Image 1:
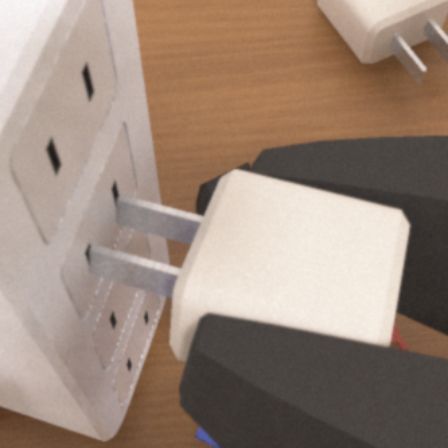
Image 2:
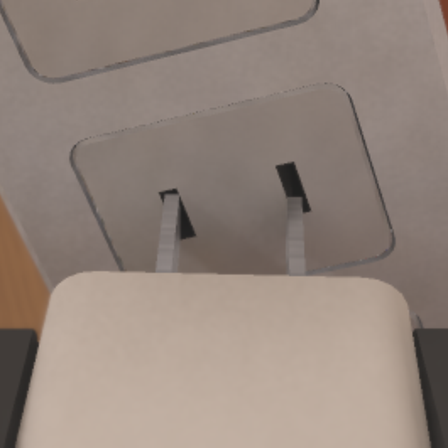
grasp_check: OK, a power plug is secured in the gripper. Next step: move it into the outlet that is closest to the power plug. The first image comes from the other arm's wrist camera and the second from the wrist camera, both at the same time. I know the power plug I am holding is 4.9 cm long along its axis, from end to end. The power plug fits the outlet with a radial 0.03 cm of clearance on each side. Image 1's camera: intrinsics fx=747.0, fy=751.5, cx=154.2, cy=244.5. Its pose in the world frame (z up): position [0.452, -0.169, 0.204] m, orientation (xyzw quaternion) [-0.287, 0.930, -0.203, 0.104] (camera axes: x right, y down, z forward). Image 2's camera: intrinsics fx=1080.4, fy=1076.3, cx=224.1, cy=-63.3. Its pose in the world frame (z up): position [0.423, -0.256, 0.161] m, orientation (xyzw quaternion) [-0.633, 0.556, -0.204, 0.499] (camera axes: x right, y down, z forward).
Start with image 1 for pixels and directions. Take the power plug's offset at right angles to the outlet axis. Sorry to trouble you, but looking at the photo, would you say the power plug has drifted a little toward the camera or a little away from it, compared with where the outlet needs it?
away
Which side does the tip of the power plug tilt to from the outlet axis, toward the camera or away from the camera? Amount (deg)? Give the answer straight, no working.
0 degrees
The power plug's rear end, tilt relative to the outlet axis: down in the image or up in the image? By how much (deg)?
0 degrees
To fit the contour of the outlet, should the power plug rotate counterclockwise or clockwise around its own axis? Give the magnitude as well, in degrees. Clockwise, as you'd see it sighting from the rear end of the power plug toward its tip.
17 degrees counterclockwise
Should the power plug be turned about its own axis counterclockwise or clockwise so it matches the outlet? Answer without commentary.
Counterclockwise
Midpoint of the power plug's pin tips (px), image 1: (103,233)
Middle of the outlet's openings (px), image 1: (103,224)
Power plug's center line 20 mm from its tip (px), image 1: (213,263)
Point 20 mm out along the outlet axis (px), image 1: (213,255)
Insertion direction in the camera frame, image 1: [-0.94, -0.26, 0.21]
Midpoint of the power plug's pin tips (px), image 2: (233,216)
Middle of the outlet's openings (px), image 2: (235,201)
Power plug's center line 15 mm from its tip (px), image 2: (229,325)
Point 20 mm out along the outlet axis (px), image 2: (230,352)
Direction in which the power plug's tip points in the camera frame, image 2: [0.03, -0.45, 0.89]
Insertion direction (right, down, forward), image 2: [0.03, -0.45, 0.89]
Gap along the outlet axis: 0.1 mm
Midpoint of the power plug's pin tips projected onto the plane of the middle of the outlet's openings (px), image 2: (233,215)
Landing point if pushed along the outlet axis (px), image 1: (103,233)
